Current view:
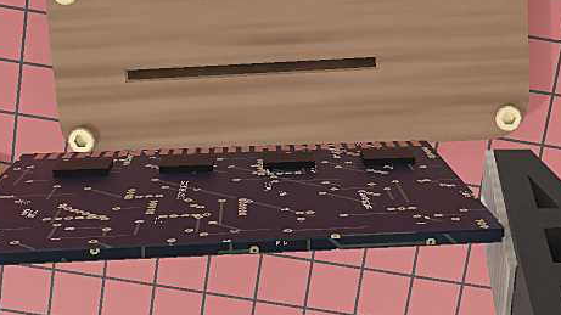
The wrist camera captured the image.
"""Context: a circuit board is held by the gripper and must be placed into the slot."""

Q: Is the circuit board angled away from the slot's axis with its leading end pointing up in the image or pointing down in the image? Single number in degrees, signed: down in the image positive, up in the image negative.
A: 0
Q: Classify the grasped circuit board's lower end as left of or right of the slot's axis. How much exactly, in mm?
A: Right, 6.7 mm
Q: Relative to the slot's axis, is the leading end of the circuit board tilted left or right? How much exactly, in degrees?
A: Left, 7 degrees
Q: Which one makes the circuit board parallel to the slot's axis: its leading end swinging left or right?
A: Right
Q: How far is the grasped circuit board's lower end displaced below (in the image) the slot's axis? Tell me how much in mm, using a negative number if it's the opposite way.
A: -0.2
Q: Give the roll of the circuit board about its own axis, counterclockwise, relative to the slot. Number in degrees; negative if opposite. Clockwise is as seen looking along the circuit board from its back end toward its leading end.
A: -3
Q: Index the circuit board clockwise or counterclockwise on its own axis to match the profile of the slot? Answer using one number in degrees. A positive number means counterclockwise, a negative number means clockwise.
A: 3
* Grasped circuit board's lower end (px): (229, 151)
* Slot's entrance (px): (251, 68)
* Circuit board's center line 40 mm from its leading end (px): (223, 230)
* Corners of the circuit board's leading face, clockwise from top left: (30, 153), (419, 140), (419, 150), (30, 163)
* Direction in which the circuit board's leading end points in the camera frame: [-0.11, -0.19, 0.98]
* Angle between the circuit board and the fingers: 23 degrees
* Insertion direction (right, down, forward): [0.00, -0.19, 0.98]
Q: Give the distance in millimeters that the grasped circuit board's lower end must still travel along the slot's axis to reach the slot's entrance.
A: Can't tell exactly when looking along the axis: roughly 77 to 101 mm. A look from the side would settle it.
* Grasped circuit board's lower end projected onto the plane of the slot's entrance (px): (278, 68)
